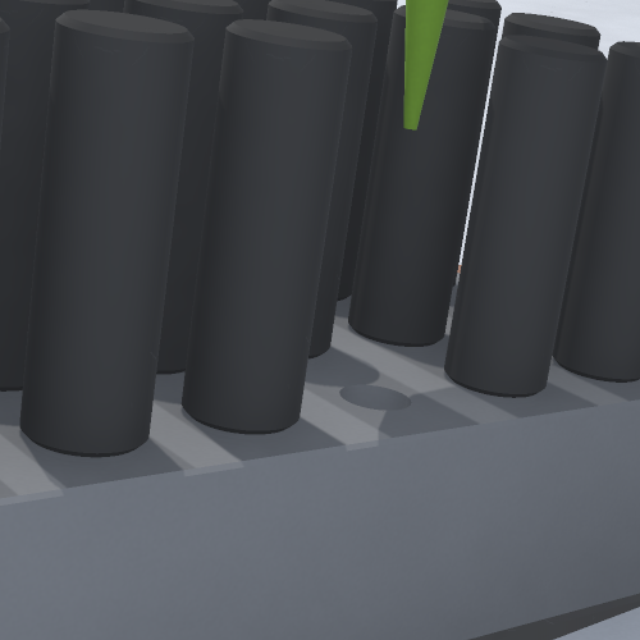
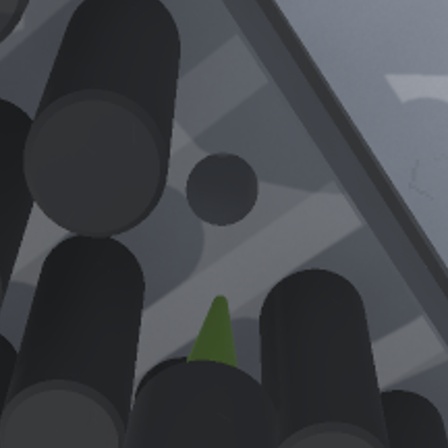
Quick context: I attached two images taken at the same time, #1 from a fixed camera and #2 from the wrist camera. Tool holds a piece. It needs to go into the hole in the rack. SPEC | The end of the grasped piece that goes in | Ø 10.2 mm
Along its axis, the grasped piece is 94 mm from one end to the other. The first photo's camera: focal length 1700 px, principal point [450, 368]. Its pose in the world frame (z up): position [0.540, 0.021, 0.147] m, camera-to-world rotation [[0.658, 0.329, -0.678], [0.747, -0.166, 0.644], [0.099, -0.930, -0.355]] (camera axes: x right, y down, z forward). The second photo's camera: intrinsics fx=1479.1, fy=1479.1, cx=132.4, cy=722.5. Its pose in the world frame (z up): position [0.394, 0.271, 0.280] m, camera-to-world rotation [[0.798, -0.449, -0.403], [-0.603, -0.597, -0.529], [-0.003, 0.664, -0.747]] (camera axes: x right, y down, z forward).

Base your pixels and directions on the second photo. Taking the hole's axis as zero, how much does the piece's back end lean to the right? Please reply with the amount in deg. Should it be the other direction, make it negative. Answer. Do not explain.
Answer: -3

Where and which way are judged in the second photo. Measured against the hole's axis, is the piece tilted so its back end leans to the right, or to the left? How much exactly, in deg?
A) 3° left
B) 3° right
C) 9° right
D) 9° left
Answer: A

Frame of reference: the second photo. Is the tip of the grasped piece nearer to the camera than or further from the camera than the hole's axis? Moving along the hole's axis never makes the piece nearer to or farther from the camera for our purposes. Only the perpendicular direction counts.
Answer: further

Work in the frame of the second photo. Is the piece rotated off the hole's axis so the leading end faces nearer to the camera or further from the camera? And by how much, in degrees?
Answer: 1° nearer
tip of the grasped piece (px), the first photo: [410, 128]
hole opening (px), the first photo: [375, 397]
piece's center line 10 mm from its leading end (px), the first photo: [418, 62]
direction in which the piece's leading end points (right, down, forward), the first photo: [-0.14, 0.96, 0.26]
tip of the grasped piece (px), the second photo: [220, 302]
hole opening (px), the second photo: [222, 189]
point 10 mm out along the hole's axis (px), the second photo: [221, 210]
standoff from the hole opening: 43.8 mm
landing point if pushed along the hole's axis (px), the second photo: [221, 196]
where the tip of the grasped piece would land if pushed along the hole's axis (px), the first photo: [368, 396]

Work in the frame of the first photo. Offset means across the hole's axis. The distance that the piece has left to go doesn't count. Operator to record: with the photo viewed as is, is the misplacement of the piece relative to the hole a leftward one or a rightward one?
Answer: Leftward

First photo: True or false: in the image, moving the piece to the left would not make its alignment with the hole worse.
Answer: False
